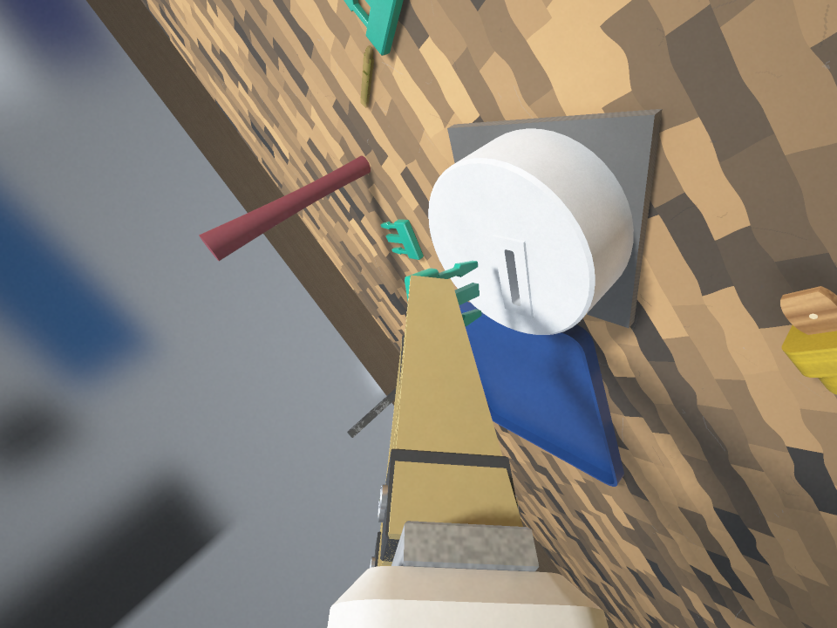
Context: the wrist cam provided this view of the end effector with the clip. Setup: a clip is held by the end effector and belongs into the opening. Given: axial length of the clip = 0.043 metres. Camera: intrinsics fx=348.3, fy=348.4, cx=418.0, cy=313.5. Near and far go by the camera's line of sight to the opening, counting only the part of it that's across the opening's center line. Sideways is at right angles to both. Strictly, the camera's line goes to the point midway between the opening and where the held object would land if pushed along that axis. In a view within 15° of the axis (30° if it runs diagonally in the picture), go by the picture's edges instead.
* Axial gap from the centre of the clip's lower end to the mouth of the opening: 15 mm
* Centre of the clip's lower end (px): (476, 288)
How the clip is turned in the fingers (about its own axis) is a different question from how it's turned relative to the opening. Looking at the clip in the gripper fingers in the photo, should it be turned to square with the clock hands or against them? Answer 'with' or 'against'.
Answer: with
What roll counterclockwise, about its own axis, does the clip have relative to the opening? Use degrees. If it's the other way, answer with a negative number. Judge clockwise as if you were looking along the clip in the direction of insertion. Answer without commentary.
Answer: 7
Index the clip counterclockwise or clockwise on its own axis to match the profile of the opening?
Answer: Clockwise
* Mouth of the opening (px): (512, 279)
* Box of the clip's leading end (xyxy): [471, 260, 481, 316]
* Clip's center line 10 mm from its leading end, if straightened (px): (464, 299)
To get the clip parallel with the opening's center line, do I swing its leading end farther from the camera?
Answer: No
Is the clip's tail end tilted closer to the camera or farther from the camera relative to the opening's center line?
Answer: Closer
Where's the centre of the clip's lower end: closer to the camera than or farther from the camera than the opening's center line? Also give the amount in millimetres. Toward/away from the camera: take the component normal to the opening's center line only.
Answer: 8 mm farther
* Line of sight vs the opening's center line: 52°
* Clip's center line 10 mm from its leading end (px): (463, 294)
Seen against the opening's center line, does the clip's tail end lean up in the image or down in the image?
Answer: Up
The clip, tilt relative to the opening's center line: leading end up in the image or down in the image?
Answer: Down
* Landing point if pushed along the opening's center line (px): (494, 273)
